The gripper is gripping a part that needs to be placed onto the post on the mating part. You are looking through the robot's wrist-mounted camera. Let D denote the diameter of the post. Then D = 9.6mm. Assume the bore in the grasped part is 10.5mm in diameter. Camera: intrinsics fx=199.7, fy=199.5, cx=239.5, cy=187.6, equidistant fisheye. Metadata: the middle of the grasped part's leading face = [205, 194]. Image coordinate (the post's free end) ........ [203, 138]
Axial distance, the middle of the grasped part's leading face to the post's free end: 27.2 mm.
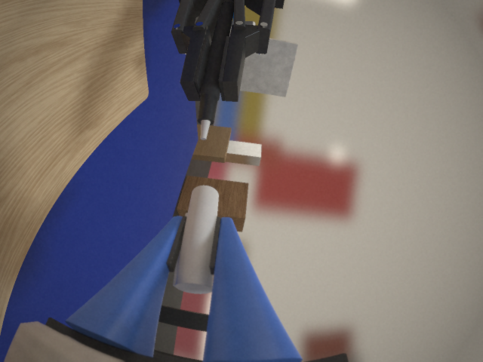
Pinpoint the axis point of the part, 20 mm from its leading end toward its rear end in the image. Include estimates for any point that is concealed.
[200, 228]
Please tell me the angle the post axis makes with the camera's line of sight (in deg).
70
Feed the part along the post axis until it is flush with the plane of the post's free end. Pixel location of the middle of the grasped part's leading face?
[210, 142]
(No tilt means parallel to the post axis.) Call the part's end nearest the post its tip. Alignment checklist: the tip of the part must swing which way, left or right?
left
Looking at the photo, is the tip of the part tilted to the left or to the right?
To the right.
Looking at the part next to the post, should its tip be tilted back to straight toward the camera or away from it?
Its tip should be tilted back toward the camera.
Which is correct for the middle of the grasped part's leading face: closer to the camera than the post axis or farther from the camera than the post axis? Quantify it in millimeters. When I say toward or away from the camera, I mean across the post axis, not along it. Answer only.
3.9 mm farther
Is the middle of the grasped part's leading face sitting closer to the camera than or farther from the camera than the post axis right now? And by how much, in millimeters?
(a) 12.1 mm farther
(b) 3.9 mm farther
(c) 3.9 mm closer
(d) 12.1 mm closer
b
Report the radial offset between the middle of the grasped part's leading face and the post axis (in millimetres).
5.6
